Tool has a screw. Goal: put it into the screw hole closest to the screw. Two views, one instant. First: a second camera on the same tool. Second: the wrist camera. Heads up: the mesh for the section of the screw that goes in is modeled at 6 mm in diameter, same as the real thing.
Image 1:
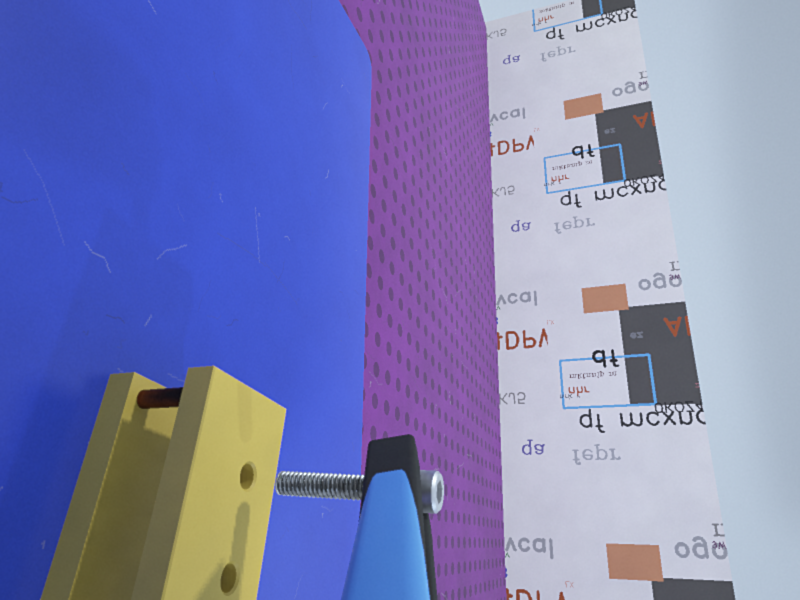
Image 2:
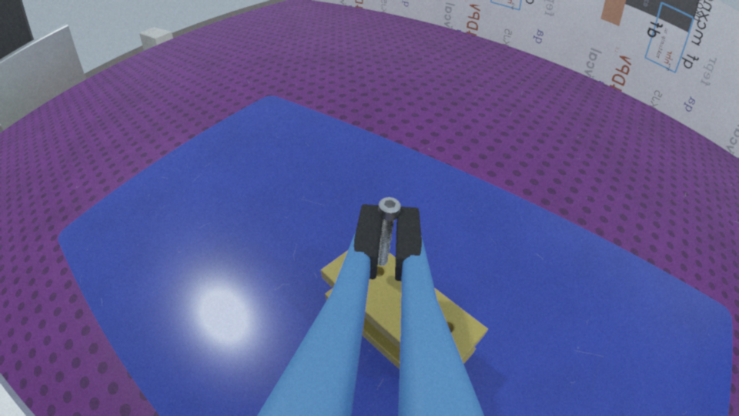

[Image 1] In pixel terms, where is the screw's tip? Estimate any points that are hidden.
(280, 483)

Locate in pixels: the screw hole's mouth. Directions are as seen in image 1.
(248, 476)

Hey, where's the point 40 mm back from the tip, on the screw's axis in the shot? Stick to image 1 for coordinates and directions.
(434, 491)

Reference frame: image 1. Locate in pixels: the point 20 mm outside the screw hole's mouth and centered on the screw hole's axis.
(318, 476)

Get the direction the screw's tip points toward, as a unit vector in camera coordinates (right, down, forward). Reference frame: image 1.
[-0.95, 0.05, 0.32]

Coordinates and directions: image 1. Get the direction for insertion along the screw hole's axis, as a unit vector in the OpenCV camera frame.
[-0.94, 0.10, 0.33]

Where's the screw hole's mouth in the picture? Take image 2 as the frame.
(378, 270)

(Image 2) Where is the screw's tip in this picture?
(381, 261)

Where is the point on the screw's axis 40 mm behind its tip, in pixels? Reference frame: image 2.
(389, 205)

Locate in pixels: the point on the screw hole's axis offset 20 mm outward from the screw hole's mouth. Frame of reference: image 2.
(379, 247)

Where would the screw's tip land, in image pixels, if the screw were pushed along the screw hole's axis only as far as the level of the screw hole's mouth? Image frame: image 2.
(381, 272)

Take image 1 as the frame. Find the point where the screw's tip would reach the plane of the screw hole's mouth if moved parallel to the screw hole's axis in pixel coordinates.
(248, 483)

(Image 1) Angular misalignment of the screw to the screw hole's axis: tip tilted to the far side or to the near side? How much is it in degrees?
Near side, 1 deg

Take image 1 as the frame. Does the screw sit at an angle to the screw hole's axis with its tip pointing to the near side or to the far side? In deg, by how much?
Near side, 1 deg
